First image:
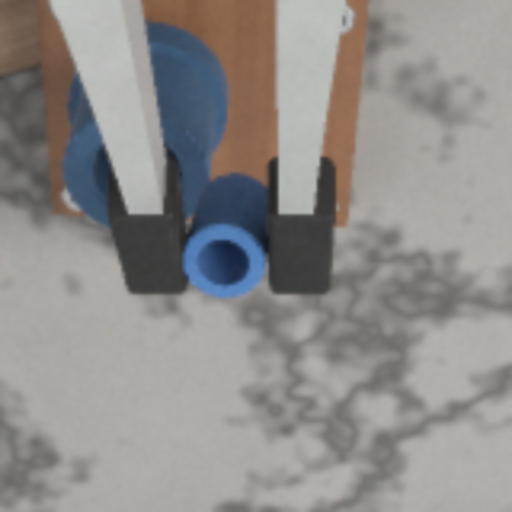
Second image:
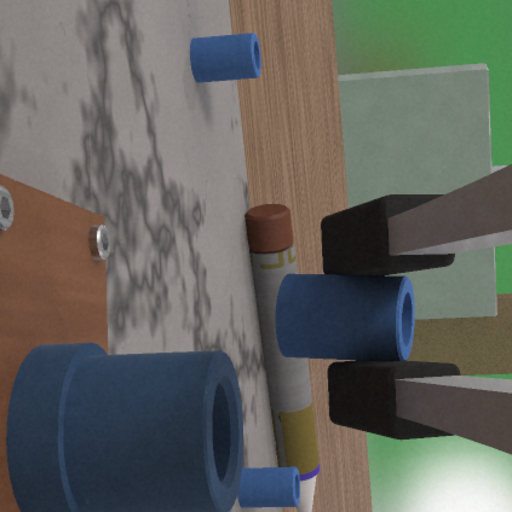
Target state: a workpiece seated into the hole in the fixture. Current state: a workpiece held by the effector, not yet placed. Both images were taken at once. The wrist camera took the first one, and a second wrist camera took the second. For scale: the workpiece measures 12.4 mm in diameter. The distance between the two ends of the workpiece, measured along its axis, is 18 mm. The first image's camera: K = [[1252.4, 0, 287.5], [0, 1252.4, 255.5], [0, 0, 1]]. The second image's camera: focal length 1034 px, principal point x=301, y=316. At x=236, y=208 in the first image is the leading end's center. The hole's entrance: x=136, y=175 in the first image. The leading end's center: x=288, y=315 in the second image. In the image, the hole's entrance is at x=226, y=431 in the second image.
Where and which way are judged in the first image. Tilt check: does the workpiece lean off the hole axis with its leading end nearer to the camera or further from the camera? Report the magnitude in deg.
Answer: 7° further

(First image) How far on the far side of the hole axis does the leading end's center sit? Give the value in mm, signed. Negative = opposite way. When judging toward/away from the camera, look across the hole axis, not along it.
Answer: -3

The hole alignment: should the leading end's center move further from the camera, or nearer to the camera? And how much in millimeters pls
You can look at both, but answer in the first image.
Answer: 3 mm further

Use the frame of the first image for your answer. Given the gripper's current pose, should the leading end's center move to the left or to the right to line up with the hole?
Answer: Left

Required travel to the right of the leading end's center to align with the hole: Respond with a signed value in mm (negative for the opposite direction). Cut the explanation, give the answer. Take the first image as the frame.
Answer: -17
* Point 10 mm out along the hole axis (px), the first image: x=130, y=209
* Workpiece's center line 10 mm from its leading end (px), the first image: x=229, y=238
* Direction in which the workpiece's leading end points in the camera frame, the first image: [0.08, -0.48, 0.87]
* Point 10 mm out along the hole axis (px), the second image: x=292, y=429
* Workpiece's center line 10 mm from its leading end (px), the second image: x=354, y=317
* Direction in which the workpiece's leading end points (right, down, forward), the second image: [-0.96, -0.03, 0.29]
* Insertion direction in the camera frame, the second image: [-0.99, 0.04, 0.16]
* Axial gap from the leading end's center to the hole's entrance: 10 mm
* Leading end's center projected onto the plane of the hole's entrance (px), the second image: x=220, y=318
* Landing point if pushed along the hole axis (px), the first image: x=238, y=173

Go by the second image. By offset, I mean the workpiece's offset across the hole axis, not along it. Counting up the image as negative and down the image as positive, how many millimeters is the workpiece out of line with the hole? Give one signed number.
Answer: -17 mm

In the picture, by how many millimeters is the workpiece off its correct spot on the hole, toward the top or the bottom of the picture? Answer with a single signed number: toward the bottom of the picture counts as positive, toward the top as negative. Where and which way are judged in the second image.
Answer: -17 mm

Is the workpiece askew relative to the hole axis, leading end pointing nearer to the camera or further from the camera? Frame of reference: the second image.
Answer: Further

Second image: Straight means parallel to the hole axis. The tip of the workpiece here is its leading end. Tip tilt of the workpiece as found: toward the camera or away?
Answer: As found, the tip is tilted 7° away from the camera.
